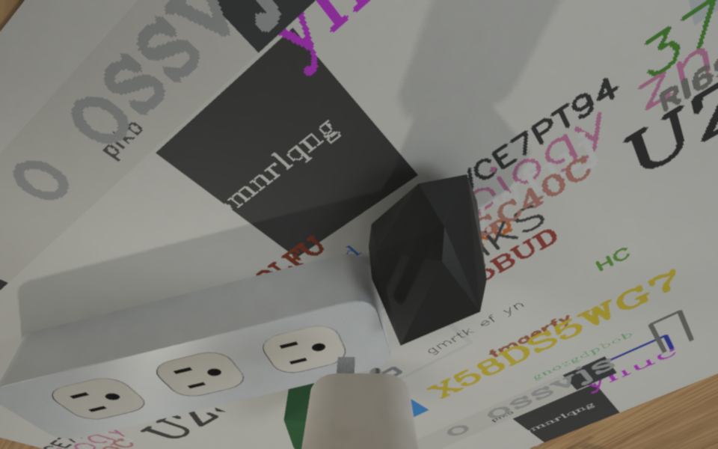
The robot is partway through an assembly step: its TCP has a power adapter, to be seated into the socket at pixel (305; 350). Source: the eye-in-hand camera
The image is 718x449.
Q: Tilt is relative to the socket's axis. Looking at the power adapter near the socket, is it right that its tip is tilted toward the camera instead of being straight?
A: No

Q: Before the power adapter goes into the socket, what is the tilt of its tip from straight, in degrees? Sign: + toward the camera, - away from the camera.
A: -22°

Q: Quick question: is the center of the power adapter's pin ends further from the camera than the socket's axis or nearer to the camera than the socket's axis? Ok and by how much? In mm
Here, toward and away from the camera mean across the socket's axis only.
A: 11.7 mm nearer

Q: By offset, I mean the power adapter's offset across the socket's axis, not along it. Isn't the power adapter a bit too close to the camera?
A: Yes

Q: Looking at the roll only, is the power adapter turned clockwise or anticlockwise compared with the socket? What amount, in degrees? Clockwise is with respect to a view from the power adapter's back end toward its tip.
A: 14° clockwise

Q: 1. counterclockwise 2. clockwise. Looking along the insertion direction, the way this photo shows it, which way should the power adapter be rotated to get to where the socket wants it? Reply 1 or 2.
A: 1

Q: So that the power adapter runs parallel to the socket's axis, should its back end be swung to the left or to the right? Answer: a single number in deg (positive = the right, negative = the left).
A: 7
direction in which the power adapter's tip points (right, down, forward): [0.00, -0.32, 0.95]

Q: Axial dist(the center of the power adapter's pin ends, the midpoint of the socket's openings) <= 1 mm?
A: no
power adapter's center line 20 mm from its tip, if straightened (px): (367, 424)
